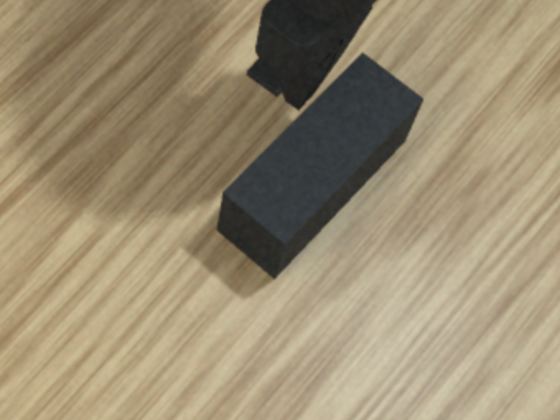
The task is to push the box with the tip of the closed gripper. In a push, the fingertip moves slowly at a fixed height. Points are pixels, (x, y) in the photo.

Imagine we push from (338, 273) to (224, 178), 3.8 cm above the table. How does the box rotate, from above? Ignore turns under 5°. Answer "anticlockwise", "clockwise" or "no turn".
clockwise
